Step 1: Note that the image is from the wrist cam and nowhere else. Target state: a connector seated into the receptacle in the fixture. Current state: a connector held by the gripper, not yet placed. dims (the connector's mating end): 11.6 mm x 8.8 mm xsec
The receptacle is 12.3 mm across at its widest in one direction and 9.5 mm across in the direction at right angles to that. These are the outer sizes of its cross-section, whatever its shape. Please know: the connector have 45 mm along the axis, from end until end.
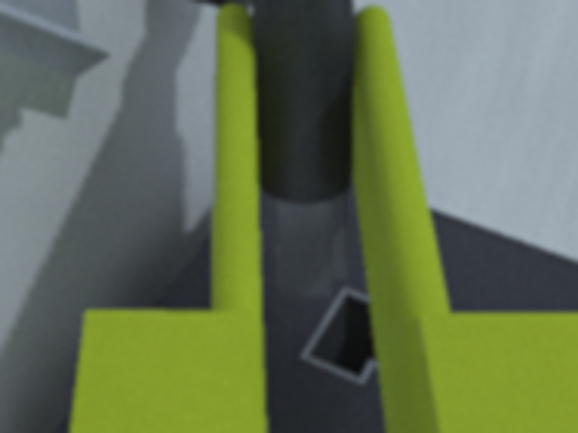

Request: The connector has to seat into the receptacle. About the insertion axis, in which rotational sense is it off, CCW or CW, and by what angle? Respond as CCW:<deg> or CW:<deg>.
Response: CCW:29
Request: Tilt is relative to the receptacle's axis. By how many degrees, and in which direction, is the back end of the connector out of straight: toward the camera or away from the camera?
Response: 5°, away from the camera
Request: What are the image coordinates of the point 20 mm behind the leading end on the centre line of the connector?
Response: (302, 135)
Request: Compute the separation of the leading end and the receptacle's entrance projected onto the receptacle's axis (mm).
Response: 8.5
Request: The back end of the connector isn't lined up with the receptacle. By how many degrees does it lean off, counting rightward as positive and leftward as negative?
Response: -2°
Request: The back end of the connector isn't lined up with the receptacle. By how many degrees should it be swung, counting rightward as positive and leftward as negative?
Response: +2°
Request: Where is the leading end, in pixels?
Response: (303, 266)
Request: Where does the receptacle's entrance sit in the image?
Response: (353, 334)
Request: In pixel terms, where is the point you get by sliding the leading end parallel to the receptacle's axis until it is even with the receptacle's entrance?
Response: (301, 315)
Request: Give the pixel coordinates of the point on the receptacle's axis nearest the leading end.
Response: (356, 284)
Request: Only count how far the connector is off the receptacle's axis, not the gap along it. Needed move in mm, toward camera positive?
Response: 2.3 mm
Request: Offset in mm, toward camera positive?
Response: -2.3 mm
